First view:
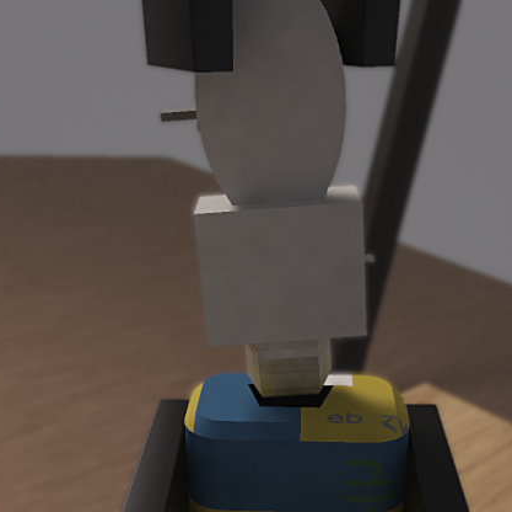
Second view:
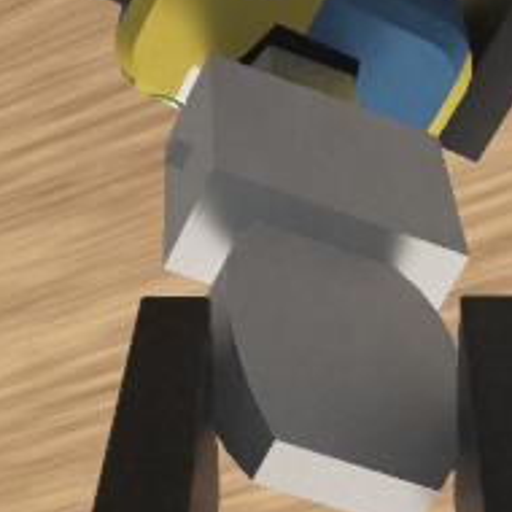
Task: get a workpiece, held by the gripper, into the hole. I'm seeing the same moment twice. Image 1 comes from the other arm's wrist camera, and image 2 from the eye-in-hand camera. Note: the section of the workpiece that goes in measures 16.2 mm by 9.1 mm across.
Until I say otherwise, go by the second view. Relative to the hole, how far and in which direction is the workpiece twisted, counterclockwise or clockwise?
It's twisted 2° counterclockwise.

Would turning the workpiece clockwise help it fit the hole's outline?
Yes.

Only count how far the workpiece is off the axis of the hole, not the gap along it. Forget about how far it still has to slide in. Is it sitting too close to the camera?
No

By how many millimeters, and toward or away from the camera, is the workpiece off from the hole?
1 mm away from the camera.

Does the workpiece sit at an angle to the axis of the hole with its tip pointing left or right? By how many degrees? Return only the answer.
4 deg left

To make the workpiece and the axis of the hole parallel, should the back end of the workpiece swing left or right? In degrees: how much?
4 deg left

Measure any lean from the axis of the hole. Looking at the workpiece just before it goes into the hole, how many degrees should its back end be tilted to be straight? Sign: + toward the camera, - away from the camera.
+2°

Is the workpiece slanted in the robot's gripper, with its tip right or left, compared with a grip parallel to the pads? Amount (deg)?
4 deg left
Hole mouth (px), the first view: [290, 395]
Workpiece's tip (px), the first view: [290, 385]
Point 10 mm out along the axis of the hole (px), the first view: [290, 346]
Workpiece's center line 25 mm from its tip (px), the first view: [281, 257]
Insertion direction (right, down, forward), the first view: [0.00, 0.93, 0.38]
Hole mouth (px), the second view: [301, 74]
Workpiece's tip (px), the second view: [295, 90]
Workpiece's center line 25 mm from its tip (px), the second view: [309, 206]
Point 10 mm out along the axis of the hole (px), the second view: [301, 114]
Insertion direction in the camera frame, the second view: [0.02, -0.46, 0.89]
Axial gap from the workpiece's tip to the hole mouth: 1 mm
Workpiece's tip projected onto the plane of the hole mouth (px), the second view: [295, 84]
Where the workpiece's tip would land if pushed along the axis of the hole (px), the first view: [290, 391]

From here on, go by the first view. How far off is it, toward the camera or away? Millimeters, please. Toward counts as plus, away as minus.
-2 mm
